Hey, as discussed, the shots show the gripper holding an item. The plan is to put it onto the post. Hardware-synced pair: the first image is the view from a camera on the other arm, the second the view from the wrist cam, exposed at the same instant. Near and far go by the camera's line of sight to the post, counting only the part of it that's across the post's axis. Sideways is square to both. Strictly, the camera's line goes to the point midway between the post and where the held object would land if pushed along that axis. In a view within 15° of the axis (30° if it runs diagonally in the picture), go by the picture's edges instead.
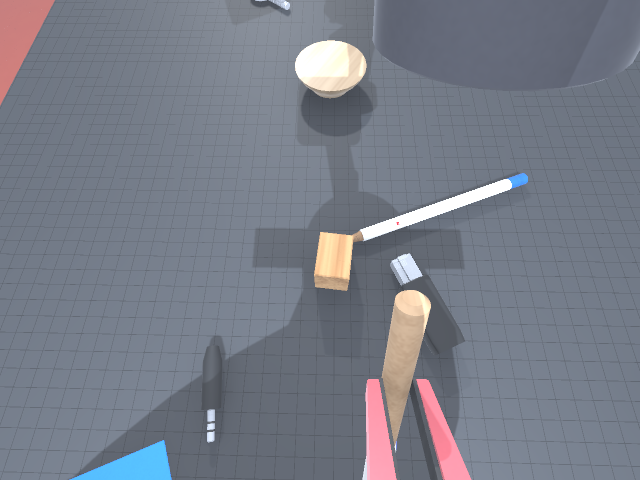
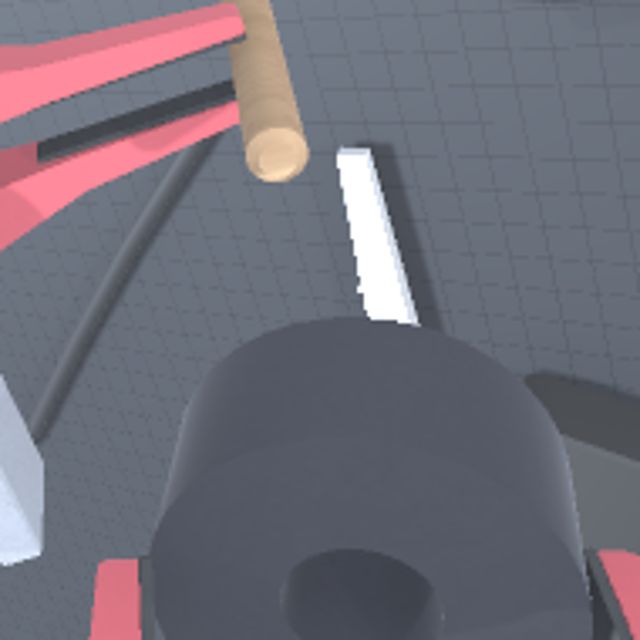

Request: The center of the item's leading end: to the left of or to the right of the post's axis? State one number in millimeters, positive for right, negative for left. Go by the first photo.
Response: 2
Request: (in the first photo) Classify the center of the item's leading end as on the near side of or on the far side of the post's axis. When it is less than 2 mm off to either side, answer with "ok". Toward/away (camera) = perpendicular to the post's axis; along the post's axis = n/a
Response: far side
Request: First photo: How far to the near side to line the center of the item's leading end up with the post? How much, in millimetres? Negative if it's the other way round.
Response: 2
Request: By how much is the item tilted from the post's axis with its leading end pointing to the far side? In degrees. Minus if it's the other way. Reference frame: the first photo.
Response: 11
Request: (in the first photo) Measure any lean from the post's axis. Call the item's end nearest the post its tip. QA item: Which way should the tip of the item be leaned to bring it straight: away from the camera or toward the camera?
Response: The tip should be leaned 11° toward the camera.
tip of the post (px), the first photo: (413, 297)
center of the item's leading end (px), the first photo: (492, 38)
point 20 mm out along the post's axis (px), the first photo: (435, 195)
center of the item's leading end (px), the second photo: (367, 471)
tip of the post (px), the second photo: (278, 160)
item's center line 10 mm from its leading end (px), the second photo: (361, 588)
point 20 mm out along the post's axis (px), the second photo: (302, 279)
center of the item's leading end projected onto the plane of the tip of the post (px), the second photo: (300, 183)
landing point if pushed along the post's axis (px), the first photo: (429, 292)
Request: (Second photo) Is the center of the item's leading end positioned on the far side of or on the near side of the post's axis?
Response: far side
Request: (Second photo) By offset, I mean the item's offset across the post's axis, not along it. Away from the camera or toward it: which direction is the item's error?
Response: Away from the camera.
